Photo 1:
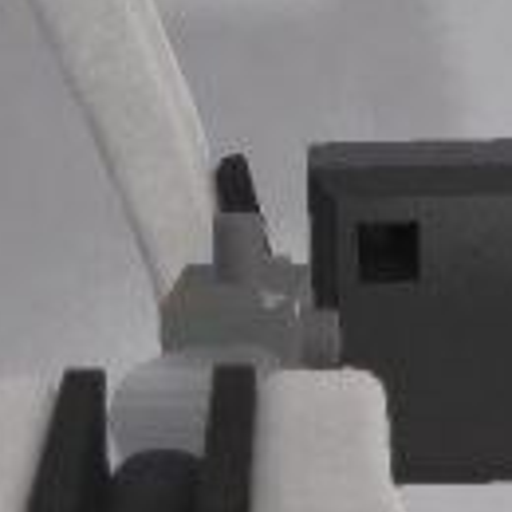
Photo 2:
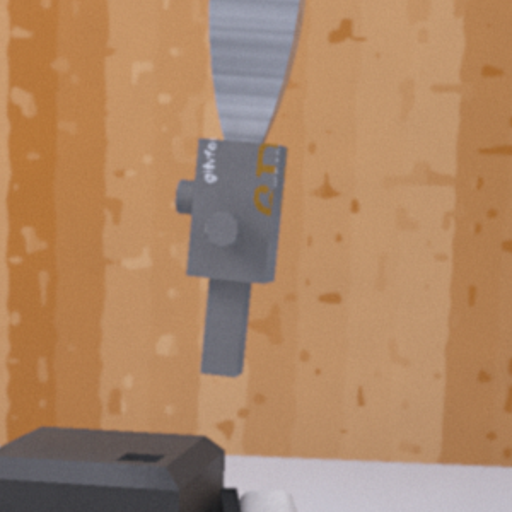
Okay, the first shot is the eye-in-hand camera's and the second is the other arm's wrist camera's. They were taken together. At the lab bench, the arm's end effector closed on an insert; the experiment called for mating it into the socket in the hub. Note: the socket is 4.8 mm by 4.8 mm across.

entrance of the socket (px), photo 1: (388, 252)
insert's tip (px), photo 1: (264, 281)
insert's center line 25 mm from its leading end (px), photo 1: (229, 355)
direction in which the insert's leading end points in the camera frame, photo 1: [0.07, -0.16, 0.98]
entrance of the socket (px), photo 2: (141, 457)
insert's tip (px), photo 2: (221, 373)
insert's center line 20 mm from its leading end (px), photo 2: (238, 197)
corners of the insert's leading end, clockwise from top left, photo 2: (199, 373), (207, 369), (242, 374), (235, 378)
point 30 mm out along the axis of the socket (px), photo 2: (144, 198)
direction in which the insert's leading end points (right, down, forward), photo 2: [-0.09, 0.98, 0.17]
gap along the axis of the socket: 10.3 mm
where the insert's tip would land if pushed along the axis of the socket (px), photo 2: (219, 462)
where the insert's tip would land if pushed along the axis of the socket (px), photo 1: (267, 258)
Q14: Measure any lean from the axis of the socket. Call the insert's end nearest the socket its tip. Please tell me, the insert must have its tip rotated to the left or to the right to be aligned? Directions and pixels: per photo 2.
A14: To the right.
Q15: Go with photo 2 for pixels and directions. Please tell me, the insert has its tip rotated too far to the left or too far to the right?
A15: Too far to the left.
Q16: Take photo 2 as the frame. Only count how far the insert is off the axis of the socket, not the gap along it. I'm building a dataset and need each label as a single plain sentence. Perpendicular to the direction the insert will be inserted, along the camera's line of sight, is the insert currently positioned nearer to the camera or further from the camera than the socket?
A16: It is positioned nearer to the camera.
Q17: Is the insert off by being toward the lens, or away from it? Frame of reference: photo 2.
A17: Toward the lens, 1.9 mm.
